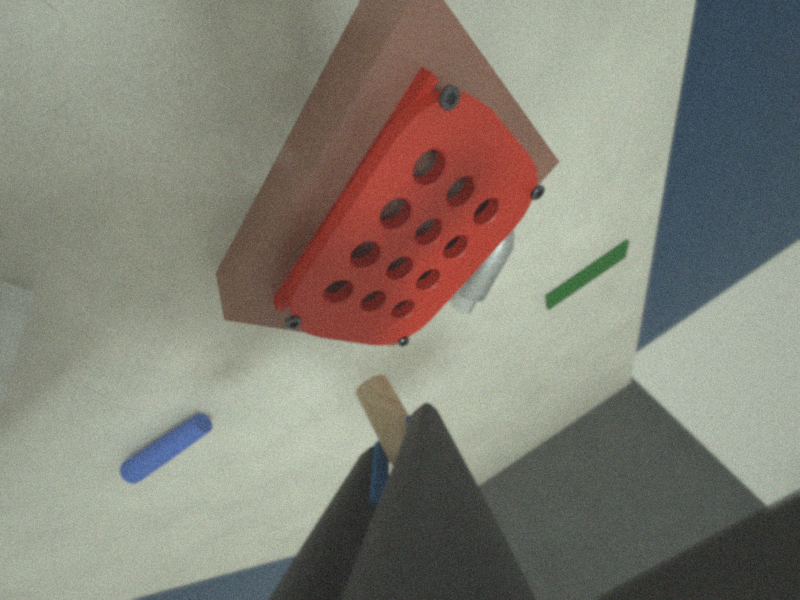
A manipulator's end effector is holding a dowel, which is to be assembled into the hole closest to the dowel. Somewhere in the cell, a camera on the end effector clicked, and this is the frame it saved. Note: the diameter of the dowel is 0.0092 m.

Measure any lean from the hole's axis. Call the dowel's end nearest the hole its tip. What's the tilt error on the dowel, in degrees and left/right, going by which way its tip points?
3° left

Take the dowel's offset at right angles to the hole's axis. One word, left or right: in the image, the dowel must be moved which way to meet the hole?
right

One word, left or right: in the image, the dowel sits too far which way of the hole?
left

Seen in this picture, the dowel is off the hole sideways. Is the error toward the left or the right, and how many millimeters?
Toward the left, 3 mm
